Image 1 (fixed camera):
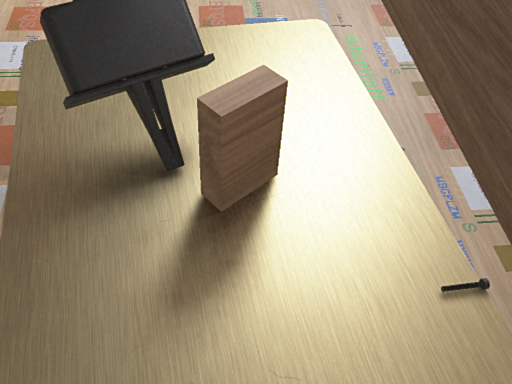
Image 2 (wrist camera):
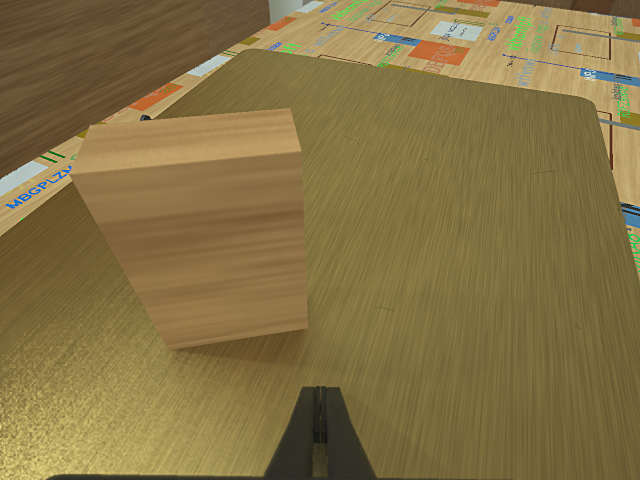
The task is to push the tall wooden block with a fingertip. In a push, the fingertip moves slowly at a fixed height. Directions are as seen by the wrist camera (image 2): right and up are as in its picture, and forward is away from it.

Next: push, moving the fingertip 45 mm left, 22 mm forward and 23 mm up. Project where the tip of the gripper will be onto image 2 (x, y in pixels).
(220, 321)

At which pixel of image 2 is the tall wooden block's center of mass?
(220, 246)

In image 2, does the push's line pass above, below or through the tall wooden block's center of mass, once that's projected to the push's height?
Below it

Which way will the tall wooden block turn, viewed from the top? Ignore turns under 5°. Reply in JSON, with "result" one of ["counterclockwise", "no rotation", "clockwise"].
{"result": "clockwise"}
